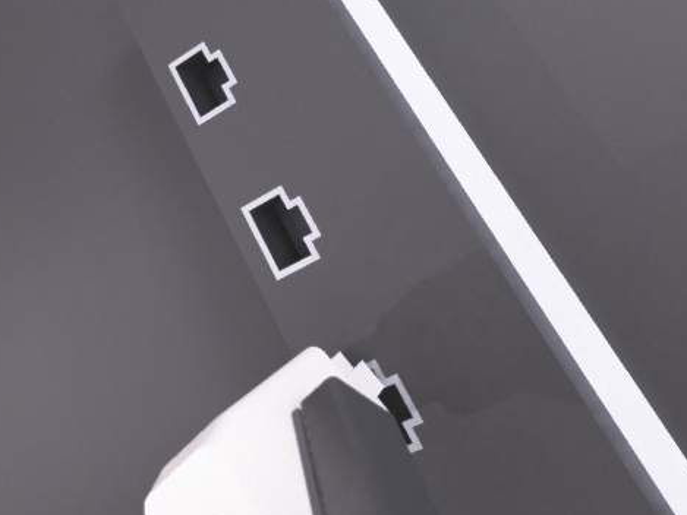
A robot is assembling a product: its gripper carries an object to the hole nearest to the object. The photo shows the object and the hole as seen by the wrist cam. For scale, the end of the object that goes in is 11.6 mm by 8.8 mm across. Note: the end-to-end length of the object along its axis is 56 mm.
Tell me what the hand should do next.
Roll the object 15° clockwise, as seen from its back end. Shift the object 0.003 m right and 0.003 m down in the image. Then slide it straight in.
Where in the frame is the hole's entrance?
(374, 412)
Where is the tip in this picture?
(351, 393)
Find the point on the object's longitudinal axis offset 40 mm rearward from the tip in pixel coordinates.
(272, 485)
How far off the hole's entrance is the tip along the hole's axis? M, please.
0.002 m
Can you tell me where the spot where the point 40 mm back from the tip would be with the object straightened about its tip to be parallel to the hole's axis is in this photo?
(277, 499)
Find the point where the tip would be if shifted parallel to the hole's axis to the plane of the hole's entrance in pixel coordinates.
(353, 390)
